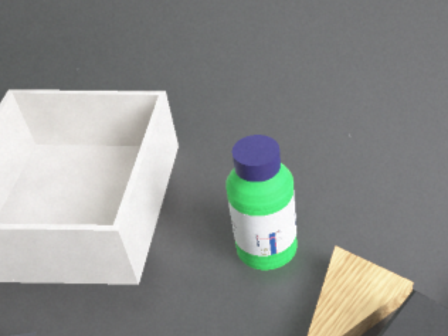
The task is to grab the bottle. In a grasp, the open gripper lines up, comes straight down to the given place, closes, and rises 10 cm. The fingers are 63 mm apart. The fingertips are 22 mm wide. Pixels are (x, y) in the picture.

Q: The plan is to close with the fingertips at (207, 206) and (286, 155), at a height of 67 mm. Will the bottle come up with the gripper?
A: Yes
